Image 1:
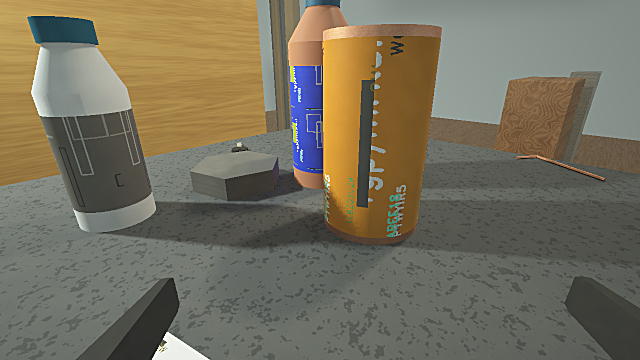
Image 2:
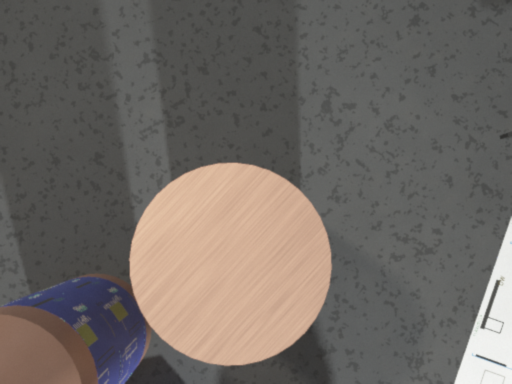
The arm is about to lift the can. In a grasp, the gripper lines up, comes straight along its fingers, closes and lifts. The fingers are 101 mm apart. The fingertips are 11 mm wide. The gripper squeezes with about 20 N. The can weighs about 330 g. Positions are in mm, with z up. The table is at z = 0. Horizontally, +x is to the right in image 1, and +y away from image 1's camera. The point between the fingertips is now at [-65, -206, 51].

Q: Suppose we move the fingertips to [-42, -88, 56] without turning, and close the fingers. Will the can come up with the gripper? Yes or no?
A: Yes

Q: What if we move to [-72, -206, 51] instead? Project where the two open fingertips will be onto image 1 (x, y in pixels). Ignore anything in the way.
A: [150, 291] and [543, 290]

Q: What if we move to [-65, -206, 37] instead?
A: [186, 330] and [554, 330]

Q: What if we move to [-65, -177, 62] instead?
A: [209, 200] and [510, 198]
